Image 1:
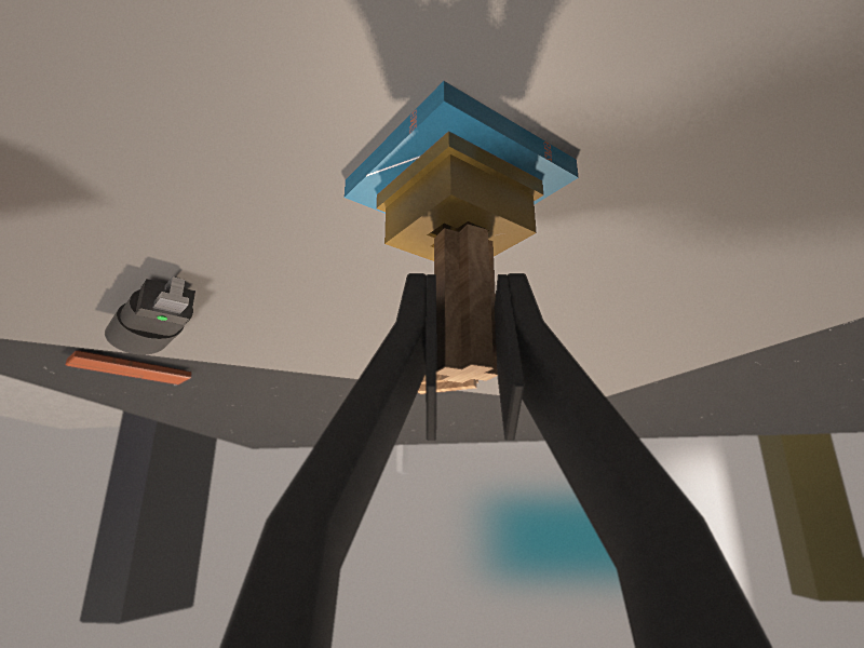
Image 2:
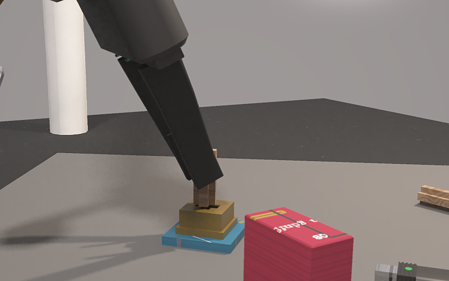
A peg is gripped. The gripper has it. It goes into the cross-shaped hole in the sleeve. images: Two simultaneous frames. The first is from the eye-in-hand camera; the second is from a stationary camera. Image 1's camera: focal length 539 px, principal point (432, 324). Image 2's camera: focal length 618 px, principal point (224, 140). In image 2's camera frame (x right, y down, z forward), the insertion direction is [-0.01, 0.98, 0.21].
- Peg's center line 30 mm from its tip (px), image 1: (466, 345)
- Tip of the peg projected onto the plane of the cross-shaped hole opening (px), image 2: (204, 205)
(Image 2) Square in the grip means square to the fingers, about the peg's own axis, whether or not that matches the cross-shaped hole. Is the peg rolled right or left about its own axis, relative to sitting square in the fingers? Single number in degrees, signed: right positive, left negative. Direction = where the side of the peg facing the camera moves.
-26.3
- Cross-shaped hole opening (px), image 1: (459, 238)
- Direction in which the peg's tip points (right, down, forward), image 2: [-0.01, 0.98, 0.21]
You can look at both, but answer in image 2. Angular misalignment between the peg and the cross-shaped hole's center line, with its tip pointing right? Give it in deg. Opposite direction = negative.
0.0
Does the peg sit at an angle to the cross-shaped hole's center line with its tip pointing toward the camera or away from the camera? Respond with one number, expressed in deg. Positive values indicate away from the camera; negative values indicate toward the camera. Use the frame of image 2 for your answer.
0.0
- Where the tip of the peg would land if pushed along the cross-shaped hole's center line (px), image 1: (463, 235)
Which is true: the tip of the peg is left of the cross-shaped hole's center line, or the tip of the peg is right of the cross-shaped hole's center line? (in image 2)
Left
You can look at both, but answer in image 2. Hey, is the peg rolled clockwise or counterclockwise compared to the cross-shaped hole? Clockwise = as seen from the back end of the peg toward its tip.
Counterclockwise
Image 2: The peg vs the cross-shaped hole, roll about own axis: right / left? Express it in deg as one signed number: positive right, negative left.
10.7
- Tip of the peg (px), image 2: (204, 203)
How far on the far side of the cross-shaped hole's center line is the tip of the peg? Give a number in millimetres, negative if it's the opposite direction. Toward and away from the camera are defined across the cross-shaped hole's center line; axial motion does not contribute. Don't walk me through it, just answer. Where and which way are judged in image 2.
0.6
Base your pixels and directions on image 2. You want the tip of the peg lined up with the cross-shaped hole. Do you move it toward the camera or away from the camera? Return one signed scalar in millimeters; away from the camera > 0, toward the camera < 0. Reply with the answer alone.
-0.6
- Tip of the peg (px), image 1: (463, 239)
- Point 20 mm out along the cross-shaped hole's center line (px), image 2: (207, 177)
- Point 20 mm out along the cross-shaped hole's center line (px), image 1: (460, 305)
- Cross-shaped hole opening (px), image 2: (207, 205)
